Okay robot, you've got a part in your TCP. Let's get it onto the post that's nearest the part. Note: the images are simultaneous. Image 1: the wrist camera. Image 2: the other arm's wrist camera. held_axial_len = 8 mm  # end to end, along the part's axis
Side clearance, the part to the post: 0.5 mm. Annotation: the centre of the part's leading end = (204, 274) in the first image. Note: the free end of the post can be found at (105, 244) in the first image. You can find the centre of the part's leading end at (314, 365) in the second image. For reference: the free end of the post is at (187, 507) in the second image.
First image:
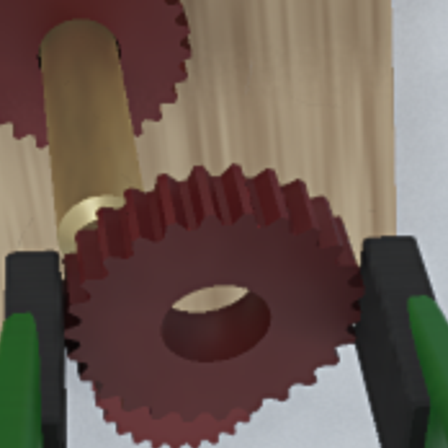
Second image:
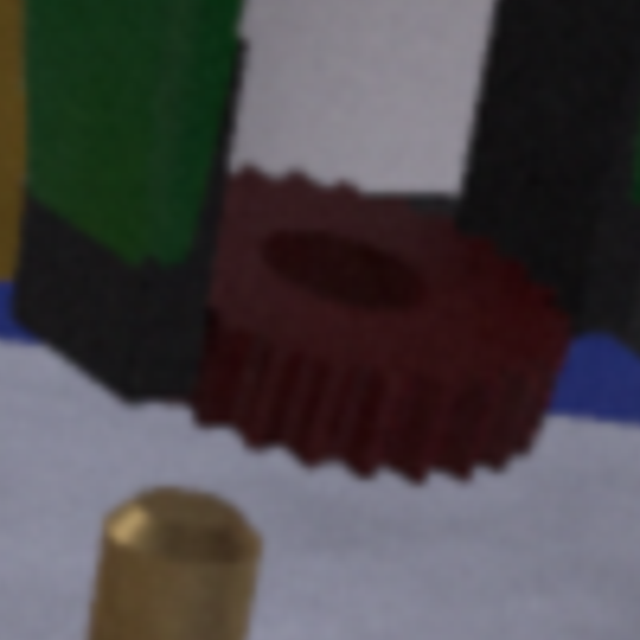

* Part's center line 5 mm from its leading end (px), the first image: (211, 304)
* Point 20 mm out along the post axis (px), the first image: (119, 344)
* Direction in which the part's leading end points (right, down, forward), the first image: [-0.11, -0.66, 0.74]
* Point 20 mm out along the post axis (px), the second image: (226, 255)
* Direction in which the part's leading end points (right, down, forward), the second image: [-0.24, 0.85, 0.47]
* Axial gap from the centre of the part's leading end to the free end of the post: 10.0 mm
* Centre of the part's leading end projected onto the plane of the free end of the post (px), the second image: (294, 486)
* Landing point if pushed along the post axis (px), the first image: (193, 228)
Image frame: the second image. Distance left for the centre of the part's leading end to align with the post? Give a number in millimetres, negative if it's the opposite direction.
7.8
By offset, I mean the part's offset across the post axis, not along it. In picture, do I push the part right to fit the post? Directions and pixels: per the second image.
No
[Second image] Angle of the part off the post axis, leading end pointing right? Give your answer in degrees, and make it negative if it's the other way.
-7
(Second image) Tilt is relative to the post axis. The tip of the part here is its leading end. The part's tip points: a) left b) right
a
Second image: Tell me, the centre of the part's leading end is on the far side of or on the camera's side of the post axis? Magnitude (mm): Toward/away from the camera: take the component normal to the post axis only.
8.4 mm to the far side
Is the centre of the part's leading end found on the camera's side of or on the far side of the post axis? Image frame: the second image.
Far side
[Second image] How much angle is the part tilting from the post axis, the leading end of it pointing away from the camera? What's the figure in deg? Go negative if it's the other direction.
6
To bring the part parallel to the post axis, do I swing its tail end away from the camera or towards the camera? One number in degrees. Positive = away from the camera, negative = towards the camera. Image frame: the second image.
6
